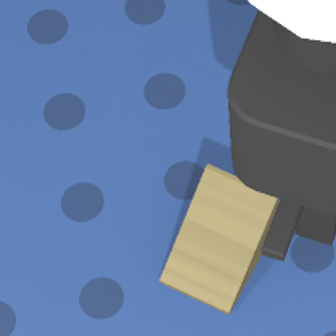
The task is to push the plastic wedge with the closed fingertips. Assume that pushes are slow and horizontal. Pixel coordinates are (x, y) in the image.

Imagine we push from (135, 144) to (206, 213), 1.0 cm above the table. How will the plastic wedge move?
It slides along with almost no turn.
